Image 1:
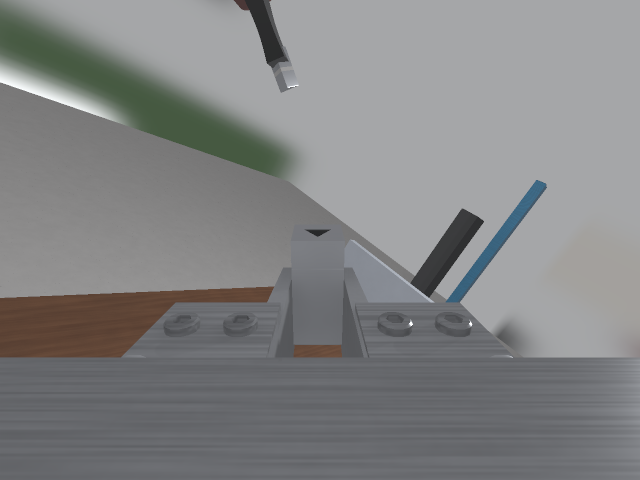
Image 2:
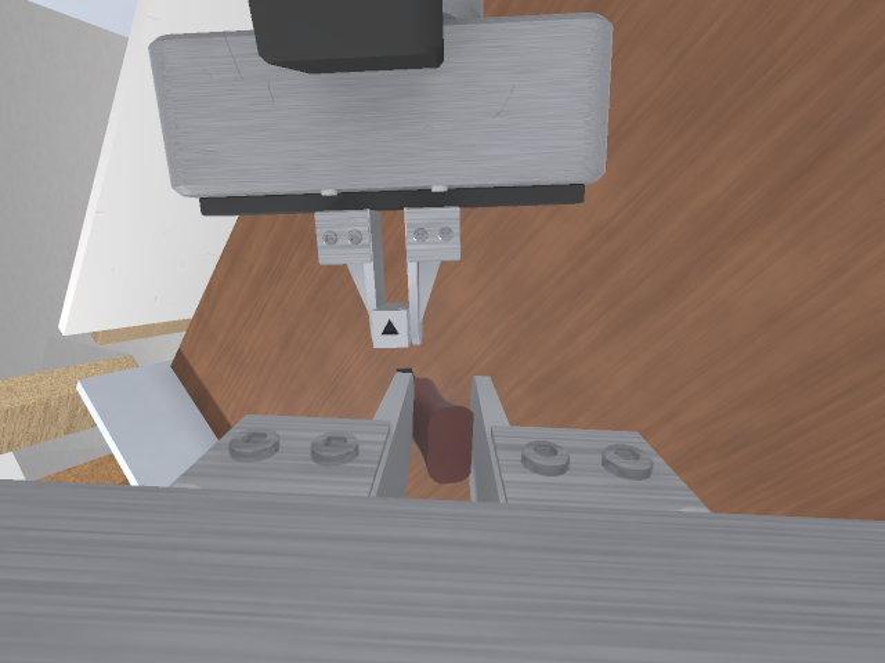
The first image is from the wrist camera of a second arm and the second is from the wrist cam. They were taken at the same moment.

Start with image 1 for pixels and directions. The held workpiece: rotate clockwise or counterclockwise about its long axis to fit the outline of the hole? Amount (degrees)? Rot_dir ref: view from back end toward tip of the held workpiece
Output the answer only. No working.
counterclockwise, 3°
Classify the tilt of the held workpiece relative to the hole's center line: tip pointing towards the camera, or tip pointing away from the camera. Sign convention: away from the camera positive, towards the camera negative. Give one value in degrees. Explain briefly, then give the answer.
If it were straight, the held workpiece would be seen about 97° from end-on
It's seen about 97° from end-on
Its back end leans 97 - 97 = 0°
So: 0
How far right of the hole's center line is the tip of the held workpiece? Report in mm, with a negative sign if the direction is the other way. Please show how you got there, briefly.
Tip at (289, 88), hole at (317, 231)
Gap along the axis ≈ 30.3 mm
Pushed straight in, it lands at (292, 219)
Its miss has a component of 24.9 px left
Scale that way ≈ 4.2 px/mm
Offset = 24.9 / 4.2 = 5.9 mm
So: -5.9
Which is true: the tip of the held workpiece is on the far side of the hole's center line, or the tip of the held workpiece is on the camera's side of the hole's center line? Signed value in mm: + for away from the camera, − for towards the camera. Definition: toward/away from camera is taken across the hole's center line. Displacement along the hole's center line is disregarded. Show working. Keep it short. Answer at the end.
Image 1: tip at (289, 88), hole at (317, 231)
Image 2: tip at (398, 387), hole at (389, 329)
Let g be the gap along the axis, d the offset away from image 1's camera, and s the offset to the right in image 1
s ≈ -5.9 mm
In image 1 it looks 32.0 mm out along the axis: 0.95 g + 0.3 d + 0.01 s = 32.0
In image 2 it looks 11.8 mm across the axis (right is positive): 0.75 d - 0.66 s = 11.8
Solving: g = 30.4 mm, d = 10.5 mm
So: 10.5
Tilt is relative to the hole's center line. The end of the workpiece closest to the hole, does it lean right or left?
It leans right.
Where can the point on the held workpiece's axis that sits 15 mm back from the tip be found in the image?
(262, 14)
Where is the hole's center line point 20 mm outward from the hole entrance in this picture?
(317, 137)
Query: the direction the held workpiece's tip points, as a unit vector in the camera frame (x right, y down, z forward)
[0.35, 0.88, 0.32]
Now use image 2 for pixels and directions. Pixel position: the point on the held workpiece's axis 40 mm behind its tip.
(452, 445)
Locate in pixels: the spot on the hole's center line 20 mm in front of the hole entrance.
(379, 340)
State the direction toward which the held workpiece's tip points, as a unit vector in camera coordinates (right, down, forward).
[-0.31, -0.11, 0.94]
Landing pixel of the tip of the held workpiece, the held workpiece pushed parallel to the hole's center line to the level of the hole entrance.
(411, 360)
